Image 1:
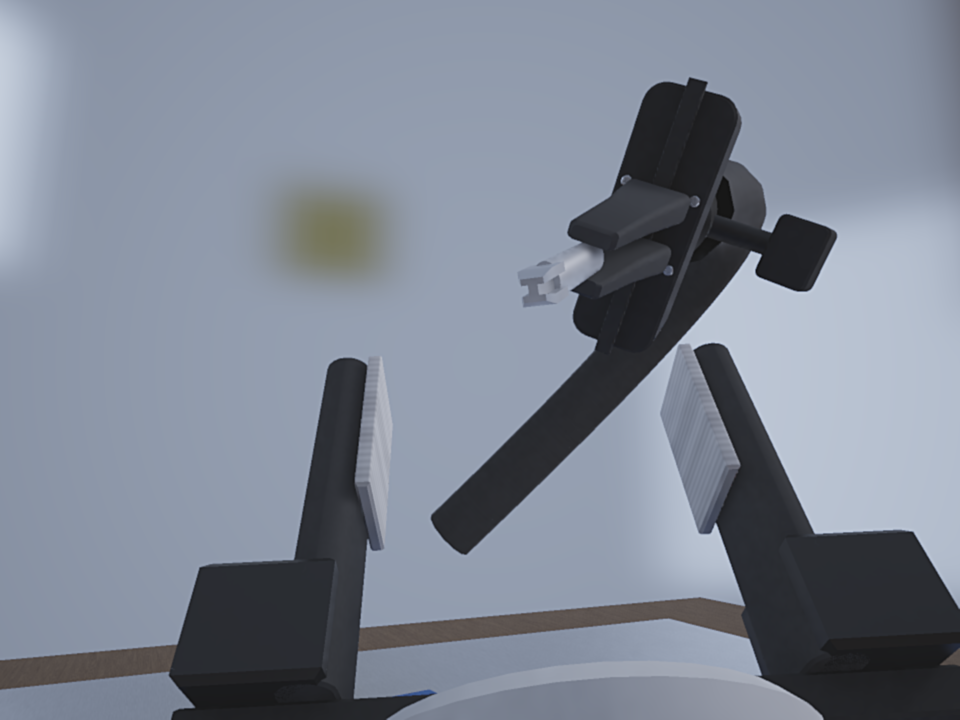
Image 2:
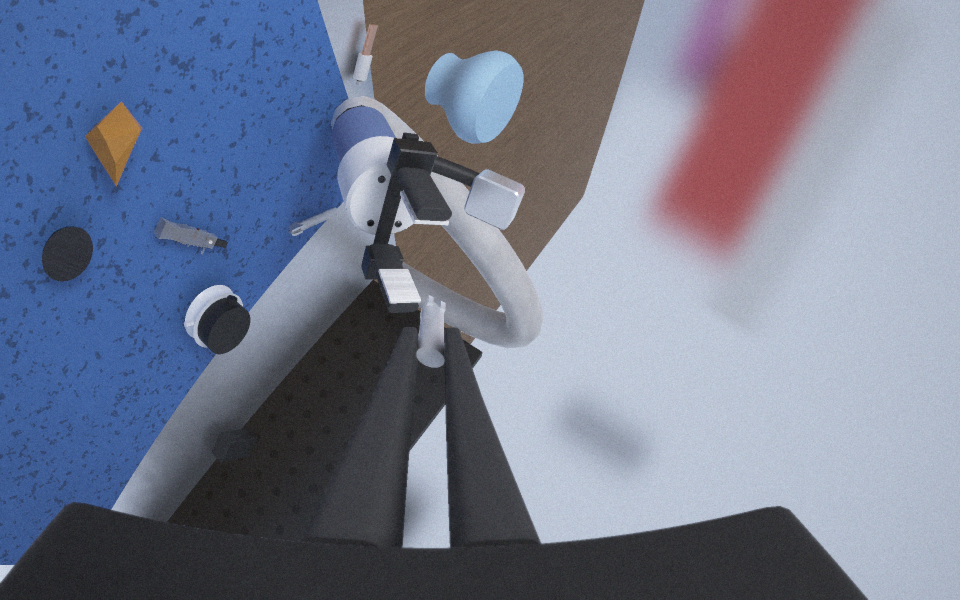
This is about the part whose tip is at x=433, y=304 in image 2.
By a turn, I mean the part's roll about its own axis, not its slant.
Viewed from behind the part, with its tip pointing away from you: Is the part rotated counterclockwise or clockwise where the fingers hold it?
Clockwise

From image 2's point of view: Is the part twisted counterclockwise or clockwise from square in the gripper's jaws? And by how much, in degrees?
Clockwise, 26°
